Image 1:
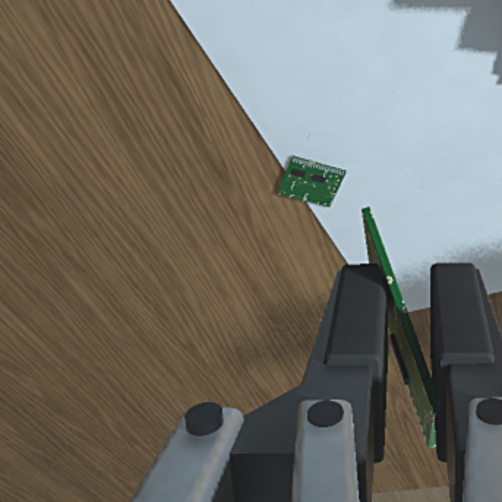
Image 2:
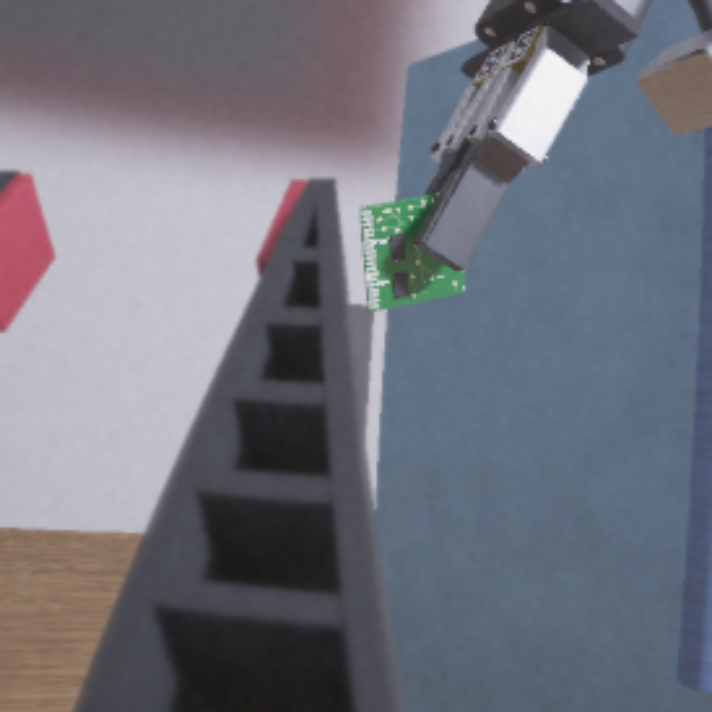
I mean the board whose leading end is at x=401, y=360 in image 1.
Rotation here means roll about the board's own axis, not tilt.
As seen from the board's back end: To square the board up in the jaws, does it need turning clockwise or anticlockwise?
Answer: Clockwise
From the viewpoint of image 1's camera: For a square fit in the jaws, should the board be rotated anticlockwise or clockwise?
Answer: Clockwise
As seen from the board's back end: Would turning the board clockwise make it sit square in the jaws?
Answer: Yes
